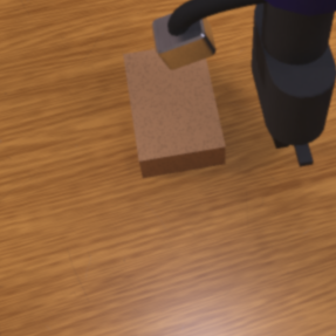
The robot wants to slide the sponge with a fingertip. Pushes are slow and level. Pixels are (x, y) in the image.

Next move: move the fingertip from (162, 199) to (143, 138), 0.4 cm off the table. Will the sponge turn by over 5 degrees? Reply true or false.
true
